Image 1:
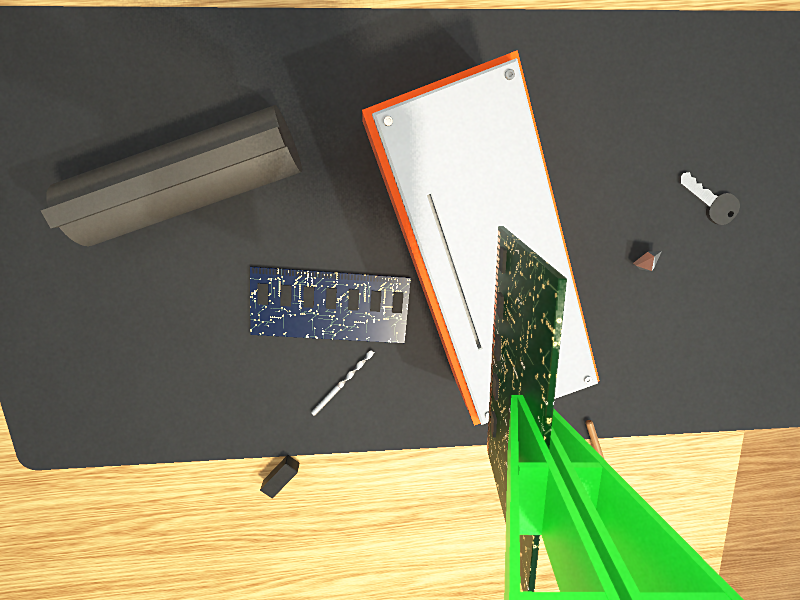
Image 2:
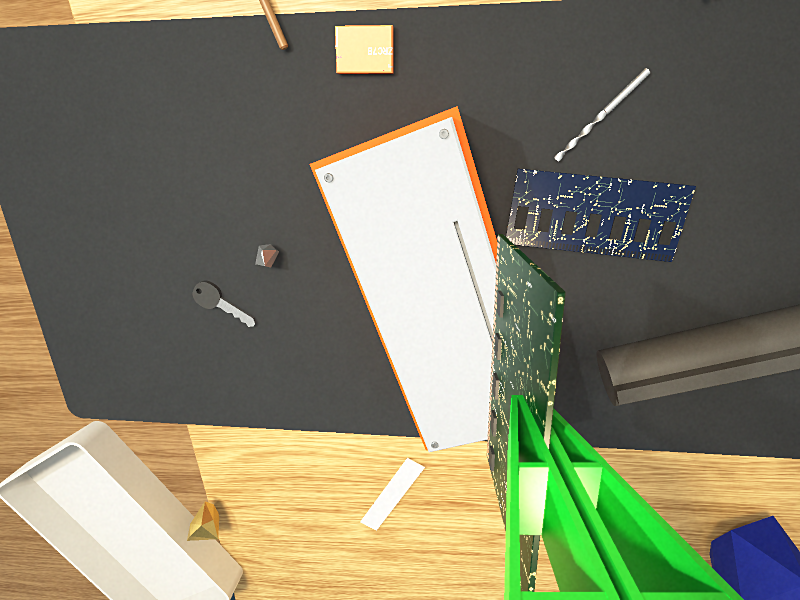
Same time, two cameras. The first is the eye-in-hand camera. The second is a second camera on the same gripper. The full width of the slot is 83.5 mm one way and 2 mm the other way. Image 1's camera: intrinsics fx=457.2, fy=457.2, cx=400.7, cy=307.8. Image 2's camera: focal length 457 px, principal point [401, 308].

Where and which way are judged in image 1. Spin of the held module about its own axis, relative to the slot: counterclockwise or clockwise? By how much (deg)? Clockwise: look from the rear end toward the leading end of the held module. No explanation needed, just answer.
19 degrees clockwise
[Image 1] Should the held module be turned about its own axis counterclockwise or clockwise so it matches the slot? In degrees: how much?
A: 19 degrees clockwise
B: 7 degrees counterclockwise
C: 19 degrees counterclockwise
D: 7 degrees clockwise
C
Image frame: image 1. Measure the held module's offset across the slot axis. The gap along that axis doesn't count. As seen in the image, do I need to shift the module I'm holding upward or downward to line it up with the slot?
upward
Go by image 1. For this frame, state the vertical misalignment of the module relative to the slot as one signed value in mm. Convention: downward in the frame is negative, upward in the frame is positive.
-8 mm
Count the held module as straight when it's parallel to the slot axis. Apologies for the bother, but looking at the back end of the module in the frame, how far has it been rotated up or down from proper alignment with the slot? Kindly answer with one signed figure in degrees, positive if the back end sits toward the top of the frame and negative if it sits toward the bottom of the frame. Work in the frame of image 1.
-2°
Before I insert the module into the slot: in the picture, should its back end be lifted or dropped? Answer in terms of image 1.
Lifted
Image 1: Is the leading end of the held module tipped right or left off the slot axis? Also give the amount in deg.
5 degrees right
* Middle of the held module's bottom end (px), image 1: [494, 347]
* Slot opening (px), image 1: [455, 275]
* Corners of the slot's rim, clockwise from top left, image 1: [427, 198], [431, 196], [480, 345], [477, 346]
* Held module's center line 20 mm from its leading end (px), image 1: [505, 374]
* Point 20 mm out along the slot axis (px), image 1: [464, 285]
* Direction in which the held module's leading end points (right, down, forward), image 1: [0.02, -0.33, 0.94]
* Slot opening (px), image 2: [480, 300]
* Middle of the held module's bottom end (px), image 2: [493, 353]
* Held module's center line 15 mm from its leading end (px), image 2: [502, 374]
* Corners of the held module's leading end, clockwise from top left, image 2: [497, 240], [502, 240], [490, 450], [486, 450]
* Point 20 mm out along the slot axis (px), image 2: [482, 314]
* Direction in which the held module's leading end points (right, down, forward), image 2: [0.02, -0.33, 0.94]
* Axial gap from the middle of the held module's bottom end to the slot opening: 75 mm
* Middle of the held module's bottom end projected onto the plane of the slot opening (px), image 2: [482, 285]
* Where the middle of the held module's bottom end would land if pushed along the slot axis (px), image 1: [454, 291]
